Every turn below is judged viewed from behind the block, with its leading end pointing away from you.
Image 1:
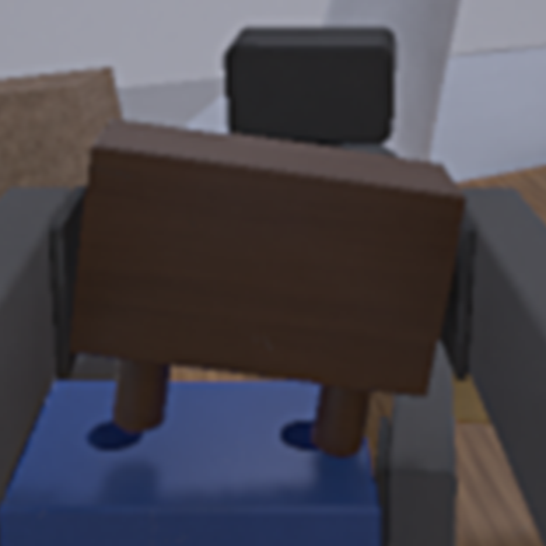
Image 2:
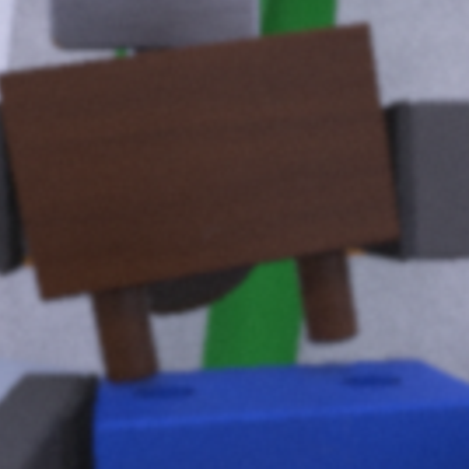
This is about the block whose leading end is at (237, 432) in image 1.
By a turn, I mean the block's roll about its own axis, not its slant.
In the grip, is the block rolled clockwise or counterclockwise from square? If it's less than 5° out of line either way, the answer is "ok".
ok
